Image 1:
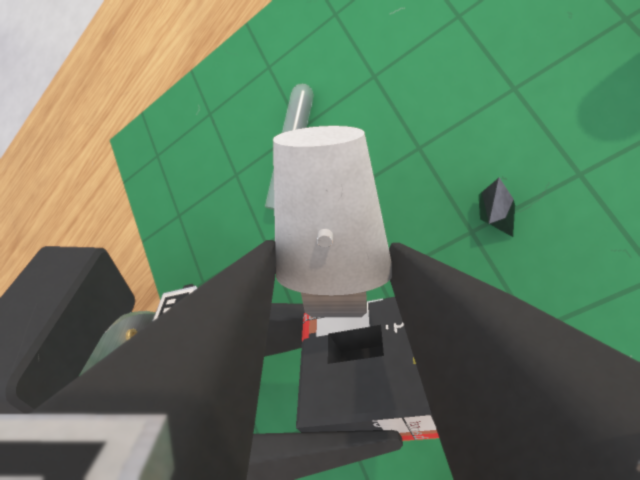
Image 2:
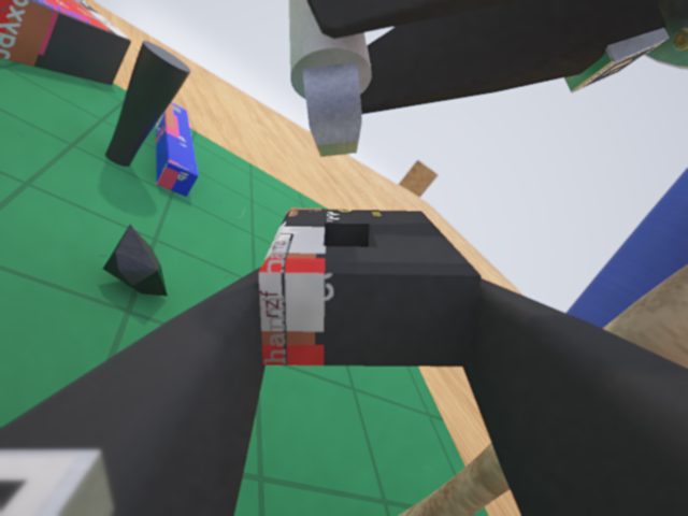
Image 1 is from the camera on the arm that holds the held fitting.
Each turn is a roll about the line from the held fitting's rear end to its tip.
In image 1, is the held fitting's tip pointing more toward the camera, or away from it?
Away

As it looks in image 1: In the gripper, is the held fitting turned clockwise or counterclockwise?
Clockwise

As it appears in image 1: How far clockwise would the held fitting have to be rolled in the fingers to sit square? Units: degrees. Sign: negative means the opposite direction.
-5.8

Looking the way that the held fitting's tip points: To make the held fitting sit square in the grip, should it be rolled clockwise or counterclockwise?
Counterclockwise
